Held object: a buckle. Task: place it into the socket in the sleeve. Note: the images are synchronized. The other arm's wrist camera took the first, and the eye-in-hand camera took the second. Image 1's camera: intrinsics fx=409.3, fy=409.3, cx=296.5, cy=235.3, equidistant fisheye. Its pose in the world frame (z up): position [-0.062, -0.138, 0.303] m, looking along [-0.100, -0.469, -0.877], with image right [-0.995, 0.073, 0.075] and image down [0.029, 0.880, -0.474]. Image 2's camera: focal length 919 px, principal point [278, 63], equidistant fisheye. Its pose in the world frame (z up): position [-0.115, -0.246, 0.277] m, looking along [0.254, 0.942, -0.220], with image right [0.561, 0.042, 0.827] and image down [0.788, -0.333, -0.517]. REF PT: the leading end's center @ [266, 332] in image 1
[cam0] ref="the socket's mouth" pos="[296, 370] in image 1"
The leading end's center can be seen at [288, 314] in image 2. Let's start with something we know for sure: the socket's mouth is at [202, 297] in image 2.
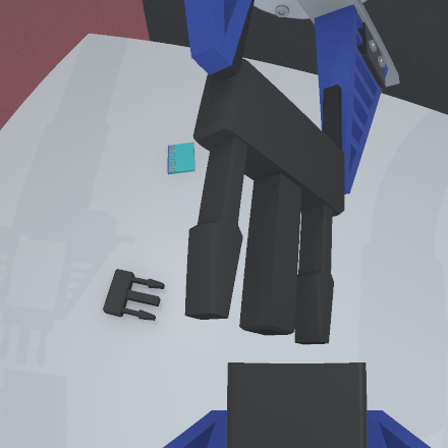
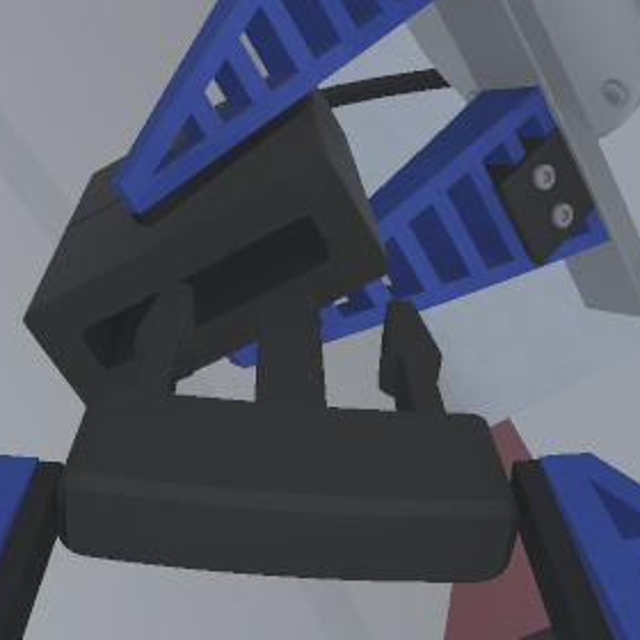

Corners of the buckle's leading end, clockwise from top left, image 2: [165, 280], [414, 300], [407, 344], [163, 325]
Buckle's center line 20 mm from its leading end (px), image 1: [275, 218]
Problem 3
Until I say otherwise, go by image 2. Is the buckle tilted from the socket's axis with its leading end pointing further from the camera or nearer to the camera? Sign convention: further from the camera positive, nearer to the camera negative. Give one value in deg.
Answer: 2.1
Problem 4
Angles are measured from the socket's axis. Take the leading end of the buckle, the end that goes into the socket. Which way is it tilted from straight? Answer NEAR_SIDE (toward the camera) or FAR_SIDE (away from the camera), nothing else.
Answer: FAR_SIDE
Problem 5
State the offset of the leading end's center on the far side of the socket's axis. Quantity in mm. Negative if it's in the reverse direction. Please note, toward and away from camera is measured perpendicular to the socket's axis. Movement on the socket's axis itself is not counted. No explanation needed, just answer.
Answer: -0.7
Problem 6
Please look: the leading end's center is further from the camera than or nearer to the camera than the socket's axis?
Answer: Nearer
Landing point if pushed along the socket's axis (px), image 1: [266, 367]
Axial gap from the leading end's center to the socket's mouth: 5.7 mm
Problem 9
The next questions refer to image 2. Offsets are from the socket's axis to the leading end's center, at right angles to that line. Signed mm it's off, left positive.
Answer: -10.5 mm
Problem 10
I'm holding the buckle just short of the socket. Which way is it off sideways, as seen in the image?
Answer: Right.
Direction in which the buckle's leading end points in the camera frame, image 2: [0.01, -0.18, 0.98]
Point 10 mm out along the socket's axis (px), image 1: [296, 316]
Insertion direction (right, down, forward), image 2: [-0.03, -0.21, 0.98]
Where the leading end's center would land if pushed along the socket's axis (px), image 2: [286, 293]
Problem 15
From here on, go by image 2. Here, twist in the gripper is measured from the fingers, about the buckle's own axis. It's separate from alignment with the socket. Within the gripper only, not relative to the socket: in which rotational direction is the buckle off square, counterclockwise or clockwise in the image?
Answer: Clockwise
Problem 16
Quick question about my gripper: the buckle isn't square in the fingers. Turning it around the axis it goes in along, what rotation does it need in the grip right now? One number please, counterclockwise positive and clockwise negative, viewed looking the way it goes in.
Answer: 5.4°
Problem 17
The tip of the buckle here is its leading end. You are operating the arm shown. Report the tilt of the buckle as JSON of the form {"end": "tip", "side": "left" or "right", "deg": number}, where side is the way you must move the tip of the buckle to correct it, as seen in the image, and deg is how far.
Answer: {"end": "tip", "side": "left", "deg": 2.3}
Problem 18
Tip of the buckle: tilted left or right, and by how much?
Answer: Right by 2.3°
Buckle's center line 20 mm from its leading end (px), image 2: [288, 399]
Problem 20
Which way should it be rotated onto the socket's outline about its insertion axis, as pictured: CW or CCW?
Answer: CCW
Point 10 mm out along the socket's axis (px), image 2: [198, 335]
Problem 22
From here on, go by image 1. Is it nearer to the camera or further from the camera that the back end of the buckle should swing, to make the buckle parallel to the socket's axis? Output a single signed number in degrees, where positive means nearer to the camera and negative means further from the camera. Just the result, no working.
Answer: 0.8
